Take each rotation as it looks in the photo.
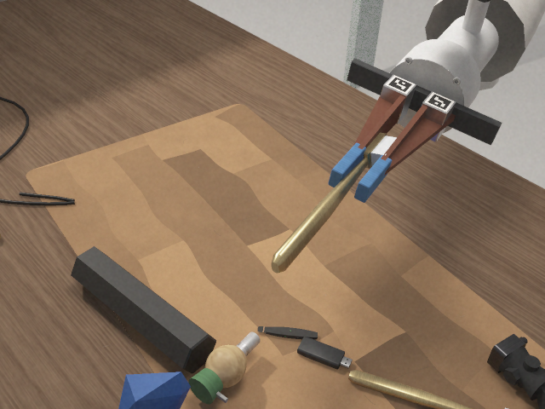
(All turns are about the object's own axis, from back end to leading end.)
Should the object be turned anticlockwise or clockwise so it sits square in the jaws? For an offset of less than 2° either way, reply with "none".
Clockwise

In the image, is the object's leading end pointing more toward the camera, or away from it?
Toward
